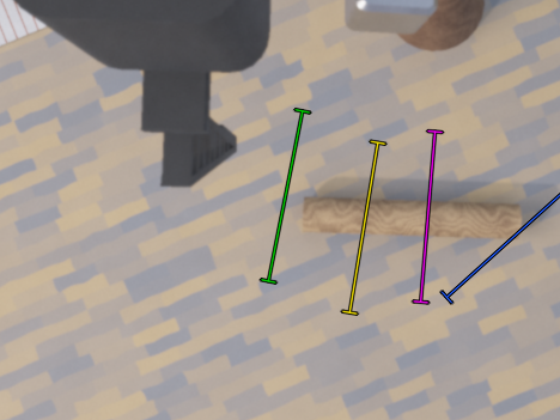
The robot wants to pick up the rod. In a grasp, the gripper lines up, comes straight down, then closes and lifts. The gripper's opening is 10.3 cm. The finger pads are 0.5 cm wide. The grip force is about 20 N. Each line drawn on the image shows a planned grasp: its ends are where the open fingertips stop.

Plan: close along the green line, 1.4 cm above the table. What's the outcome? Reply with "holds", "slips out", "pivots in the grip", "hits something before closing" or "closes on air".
closes on air
